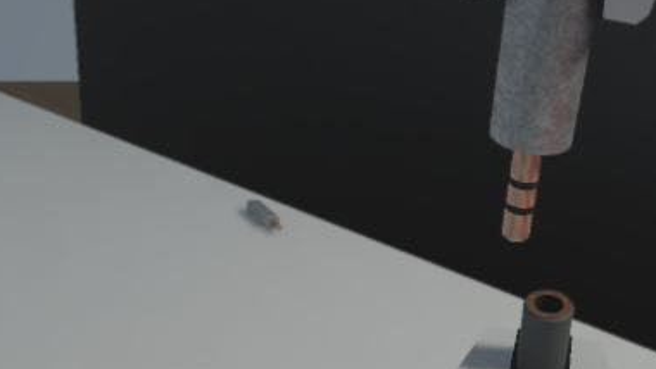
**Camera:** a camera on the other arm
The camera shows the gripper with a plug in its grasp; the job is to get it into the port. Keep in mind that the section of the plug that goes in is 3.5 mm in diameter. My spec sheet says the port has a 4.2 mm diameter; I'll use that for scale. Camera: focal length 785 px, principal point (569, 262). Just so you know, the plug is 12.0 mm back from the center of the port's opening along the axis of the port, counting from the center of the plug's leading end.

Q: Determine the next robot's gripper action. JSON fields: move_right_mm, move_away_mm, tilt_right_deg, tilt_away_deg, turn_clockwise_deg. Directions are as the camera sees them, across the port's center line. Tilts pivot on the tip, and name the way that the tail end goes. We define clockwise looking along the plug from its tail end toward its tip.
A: {"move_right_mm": 5.6, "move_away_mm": 2.6, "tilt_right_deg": -3, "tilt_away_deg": -1, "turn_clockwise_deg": 0}
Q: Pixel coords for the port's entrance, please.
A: (549, 304)
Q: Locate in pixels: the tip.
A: (515, 236)
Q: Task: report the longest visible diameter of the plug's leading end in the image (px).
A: 19 px
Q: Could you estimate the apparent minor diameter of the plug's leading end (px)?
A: 10 px
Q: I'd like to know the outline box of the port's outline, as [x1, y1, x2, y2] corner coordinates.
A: [533, 295, 564, 313]
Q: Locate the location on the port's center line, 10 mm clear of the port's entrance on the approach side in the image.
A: (557, 244)
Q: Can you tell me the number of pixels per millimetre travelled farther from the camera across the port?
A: 4.3
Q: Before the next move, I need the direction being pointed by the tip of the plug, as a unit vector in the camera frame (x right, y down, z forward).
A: [-0.17, 0.83, 0.53]
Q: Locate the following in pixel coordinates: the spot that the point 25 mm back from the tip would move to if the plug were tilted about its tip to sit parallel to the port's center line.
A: (534, 46)
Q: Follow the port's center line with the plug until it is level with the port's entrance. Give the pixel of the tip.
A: (507, 310)
